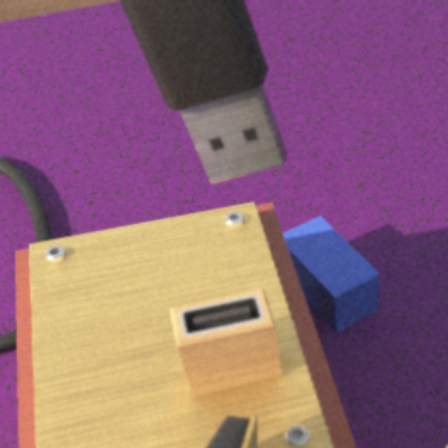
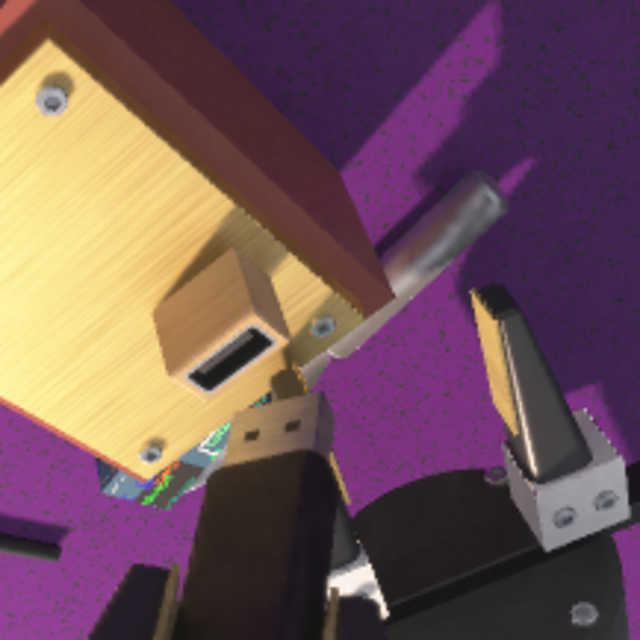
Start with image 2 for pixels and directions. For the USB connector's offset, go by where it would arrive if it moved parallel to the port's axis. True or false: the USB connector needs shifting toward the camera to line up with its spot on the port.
False

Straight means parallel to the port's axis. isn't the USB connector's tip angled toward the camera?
no

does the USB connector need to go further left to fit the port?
yes

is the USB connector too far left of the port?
no

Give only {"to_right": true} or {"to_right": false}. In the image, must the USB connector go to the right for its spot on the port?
{"to_right": false}

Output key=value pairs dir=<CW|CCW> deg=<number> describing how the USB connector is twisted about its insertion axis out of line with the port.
dir=CW deg=16

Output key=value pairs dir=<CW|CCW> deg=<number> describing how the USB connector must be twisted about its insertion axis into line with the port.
dir=CCW deg=16

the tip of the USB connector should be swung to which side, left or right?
left

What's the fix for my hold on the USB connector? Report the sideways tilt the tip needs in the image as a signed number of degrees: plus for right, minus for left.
-18°

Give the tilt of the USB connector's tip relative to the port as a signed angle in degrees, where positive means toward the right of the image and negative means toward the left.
+18°
